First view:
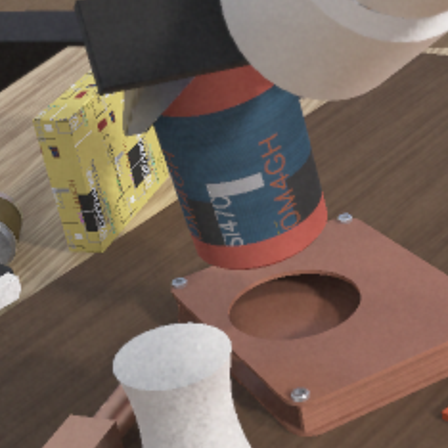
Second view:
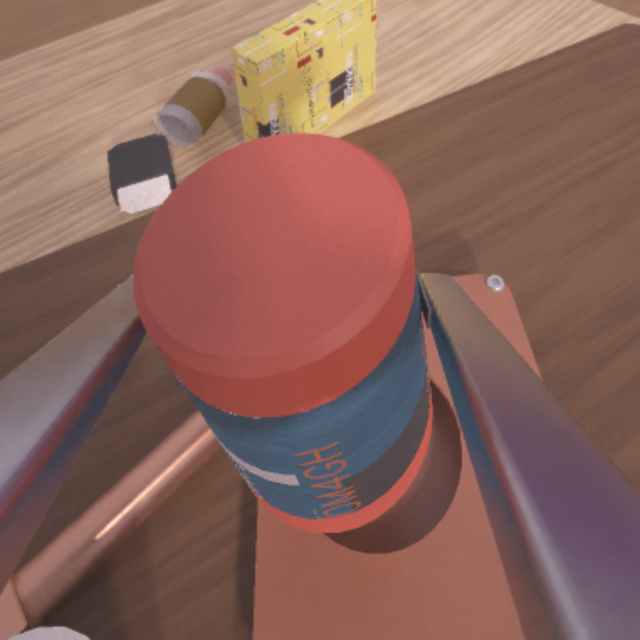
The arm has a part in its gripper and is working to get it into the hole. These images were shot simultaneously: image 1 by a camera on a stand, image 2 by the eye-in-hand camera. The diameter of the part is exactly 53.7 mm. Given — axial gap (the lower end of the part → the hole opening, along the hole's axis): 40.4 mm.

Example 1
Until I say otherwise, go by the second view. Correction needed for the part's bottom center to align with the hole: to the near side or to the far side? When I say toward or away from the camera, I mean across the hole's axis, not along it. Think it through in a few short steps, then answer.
The second view: bottom at (334, 409), hole at (374, 439)
The first view: bottom at (262, 233), hole at (294, 303)
Let g be the gap along the axis, d the offset away from the second view's camera, and s the offset to the right in the second view
s ≈ -11.6 mm
In the second view it looks 6.4 mm out along the axis: 0.36 g + 0.93 d + 0.07 s = 6.4
In the first view it looks 29.1 mm out along the axis: 0.86 g + 0.47 d + 0.18 s = 29.1
Solving: g = 40.6 mm, d = -8.0 mm
Answer: Far side

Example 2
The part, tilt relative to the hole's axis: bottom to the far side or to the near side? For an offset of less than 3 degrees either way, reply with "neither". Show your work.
Bottom at (334, 409)
50 mm back along its center line: (300, 312)
If it were straight, that would be at (327, 306)
The difference has a component of 4.5 px to the near side
At about 4.22 px/mm, that's 4.5 / 4.22 = 1.1 mm
Its back end leans asin(1.1 / 50) = 1° that way, so its bottom points to the far side
Answer: neither
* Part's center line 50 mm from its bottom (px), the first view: (227, 117)
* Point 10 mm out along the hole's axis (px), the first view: (290, 282)
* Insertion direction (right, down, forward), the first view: [0.15, 0.79, 0.60]
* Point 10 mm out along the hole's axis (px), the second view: (374, 426)
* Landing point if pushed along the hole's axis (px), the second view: (338, 469)
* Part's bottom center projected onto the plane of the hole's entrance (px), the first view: (276, 320)

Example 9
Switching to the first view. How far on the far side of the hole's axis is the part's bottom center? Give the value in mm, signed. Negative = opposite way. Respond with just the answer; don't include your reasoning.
-11.3
